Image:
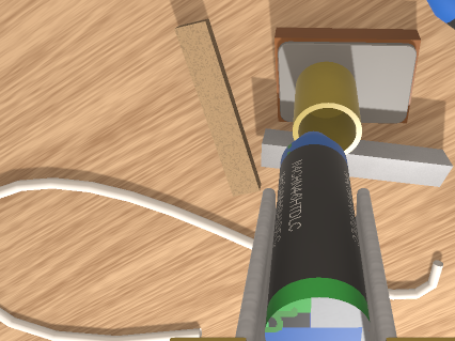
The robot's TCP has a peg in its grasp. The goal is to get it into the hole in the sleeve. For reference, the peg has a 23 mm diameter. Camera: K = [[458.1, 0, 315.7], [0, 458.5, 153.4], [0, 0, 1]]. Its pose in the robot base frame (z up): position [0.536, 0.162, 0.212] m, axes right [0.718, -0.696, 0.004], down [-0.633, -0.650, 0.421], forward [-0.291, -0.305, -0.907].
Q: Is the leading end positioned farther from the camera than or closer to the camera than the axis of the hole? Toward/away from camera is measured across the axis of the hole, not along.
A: closer

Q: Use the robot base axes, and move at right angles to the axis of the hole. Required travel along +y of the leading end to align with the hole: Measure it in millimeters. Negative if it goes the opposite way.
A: -18.3

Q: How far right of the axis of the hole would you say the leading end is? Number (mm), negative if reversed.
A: -5.7

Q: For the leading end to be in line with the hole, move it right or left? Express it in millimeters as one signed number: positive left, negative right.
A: -5.7

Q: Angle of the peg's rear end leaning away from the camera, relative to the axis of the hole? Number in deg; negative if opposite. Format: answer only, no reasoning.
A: -7.8

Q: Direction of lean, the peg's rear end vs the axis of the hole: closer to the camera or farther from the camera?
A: closer

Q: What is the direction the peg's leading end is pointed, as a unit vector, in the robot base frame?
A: [0.06, 0.08, -0.99]

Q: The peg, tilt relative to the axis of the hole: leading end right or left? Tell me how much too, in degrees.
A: 1.2 deg left

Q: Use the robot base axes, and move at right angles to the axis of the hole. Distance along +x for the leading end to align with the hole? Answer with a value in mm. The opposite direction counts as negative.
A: -9.2

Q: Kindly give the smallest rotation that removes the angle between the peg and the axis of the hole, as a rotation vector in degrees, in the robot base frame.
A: [5, -6, 0]

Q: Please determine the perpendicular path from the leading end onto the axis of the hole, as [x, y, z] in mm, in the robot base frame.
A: [-9.2, -18.3, -4.7]

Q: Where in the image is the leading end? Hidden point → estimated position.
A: [313, 145]

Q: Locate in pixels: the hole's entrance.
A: [327, 132]

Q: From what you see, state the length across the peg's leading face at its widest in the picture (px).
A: 31

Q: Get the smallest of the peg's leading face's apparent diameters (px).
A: 27

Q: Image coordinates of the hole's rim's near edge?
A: [327, 107]

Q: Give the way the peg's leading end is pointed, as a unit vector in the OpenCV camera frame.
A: [-0.02, -0.51, 0.86]

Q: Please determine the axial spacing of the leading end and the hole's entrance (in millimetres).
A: 35.7

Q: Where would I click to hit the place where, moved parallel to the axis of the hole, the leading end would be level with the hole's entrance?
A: [313, 94]

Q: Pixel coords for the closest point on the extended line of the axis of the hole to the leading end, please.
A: [328, 185]

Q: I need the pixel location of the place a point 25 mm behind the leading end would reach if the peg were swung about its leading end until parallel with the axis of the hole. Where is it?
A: [313, 191]

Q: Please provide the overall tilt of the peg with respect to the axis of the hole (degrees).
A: 7.8
